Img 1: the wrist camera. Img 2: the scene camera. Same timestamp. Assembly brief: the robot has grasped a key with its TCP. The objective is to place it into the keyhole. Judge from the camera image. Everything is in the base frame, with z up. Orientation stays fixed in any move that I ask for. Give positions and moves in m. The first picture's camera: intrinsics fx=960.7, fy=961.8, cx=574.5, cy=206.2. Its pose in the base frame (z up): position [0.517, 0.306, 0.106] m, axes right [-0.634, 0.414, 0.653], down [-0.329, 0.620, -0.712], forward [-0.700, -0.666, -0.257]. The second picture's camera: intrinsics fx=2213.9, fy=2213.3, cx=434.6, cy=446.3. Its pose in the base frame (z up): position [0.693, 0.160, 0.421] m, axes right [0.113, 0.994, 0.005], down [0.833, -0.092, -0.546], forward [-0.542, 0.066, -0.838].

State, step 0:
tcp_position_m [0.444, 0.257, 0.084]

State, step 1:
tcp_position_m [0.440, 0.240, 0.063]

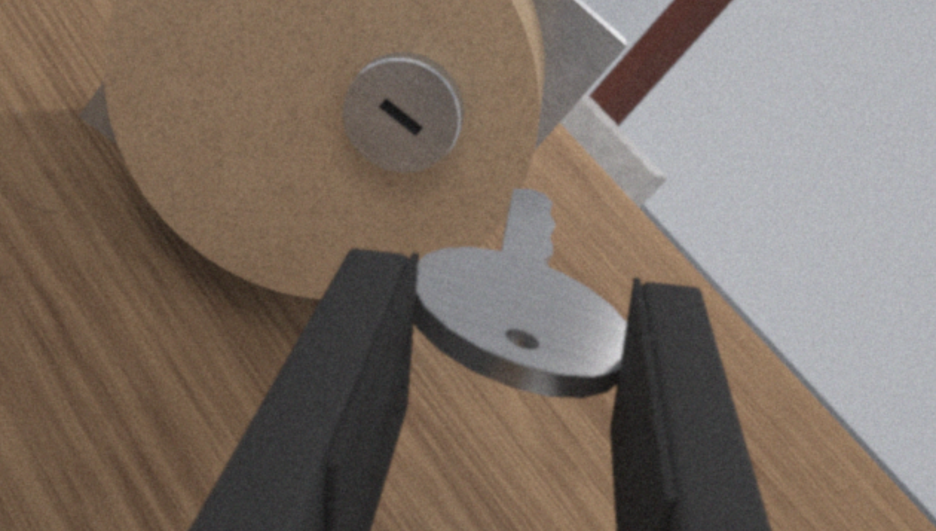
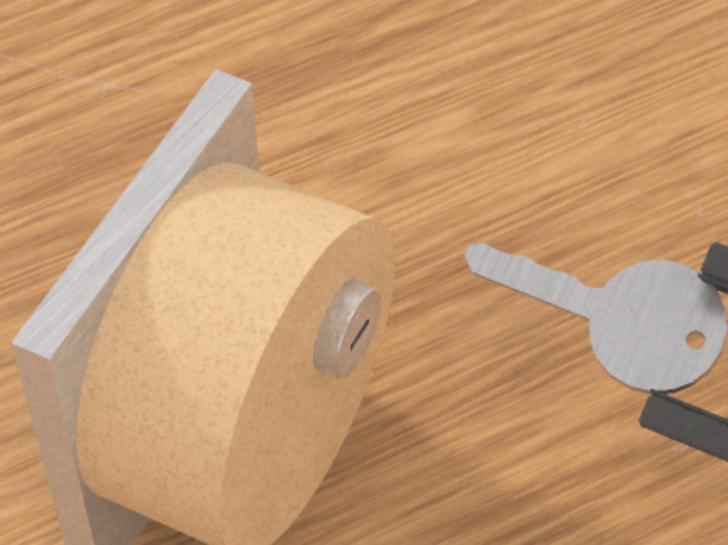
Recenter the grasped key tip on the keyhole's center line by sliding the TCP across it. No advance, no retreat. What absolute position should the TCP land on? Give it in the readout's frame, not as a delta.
[0.460, 0.227, 0.055]
